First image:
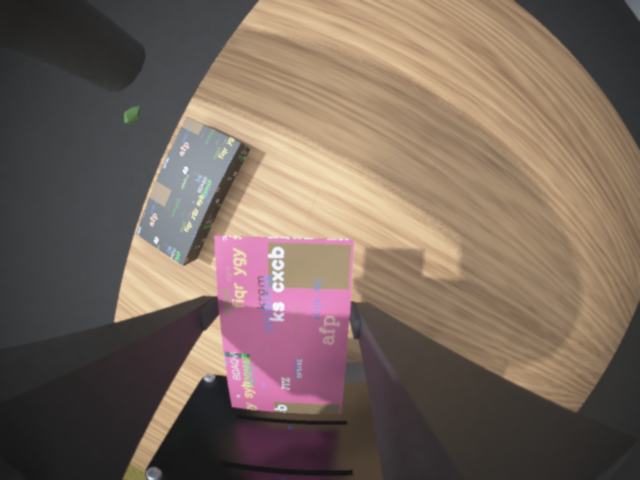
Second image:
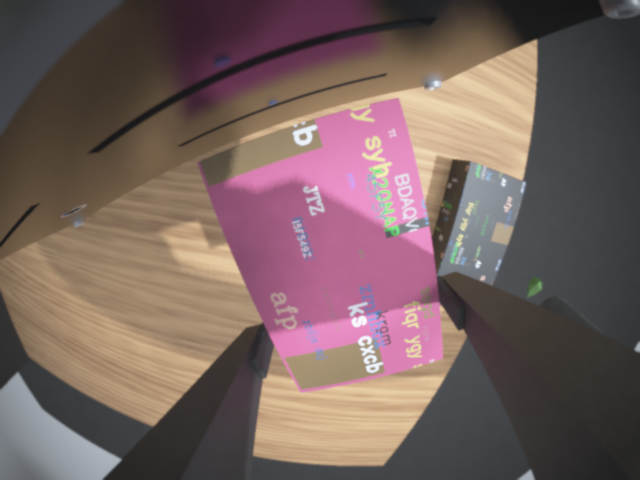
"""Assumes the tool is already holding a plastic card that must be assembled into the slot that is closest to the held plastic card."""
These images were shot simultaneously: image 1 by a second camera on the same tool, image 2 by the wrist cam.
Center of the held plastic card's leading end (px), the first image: (285, 412)
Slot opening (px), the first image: (290, 421)
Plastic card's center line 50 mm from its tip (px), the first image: (282, 324)
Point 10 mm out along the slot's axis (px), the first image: (290, 408)
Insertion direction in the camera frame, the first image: [-0.03, 0.99, 0.14]
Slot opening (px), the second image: (275, 105)
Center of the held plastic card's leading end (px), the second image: (293, 125)
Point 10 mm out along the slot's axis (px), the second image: (288, 142)
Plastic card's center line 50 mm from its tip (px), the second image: (347, 300)
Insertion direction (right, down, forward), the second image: [-0.30, -0.91, -0.31]
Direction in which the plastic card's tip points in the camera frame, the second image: [-0.29, -0.91, -0.31]
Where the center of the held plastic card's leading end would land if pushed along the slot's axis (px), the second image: (285, 102)
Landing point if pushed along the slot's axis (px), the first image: (286, 420)
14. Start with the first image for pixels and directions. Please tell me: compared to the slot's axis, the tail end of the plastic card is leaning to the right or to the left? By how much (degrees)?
0°
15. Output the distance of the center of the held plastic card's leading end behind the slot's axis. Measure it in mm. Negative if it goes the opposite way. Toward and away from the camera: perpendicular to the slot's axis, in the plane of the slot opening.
1.0
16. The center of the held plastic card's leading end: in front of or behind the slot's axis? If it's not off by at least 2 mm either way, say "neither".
neither
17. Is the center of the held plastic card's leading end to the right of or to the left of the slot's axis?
Left
